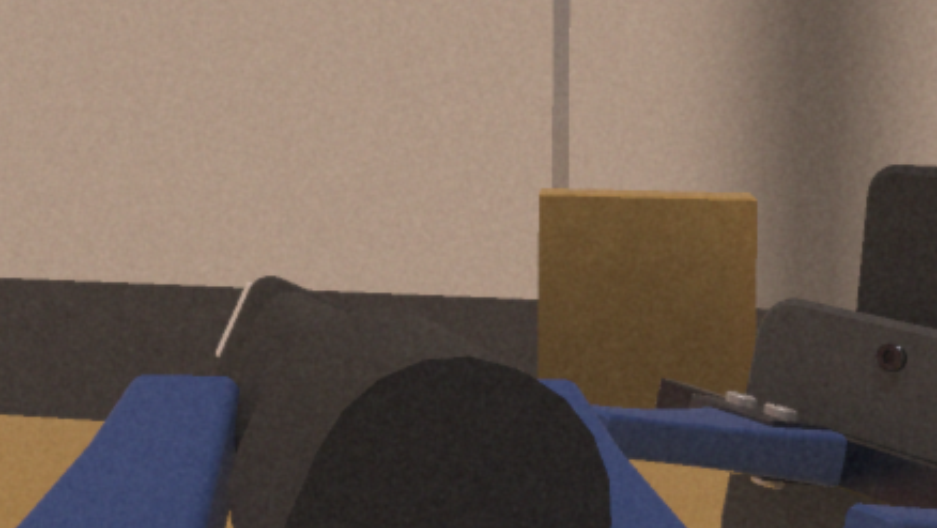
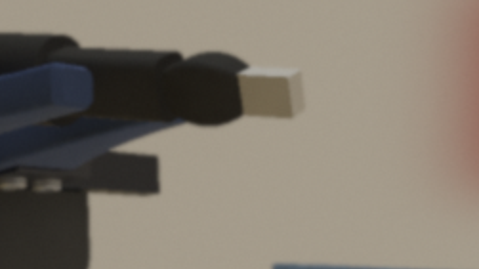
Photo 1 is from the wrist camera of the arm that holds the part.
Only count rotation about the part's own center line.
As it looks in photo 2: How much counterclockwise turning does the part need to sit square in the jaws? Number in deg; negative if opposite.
-24
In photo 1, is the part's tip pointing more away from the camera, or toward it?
away
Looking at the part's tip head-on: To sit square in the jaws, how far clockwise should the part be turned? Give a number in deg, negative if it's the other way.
24
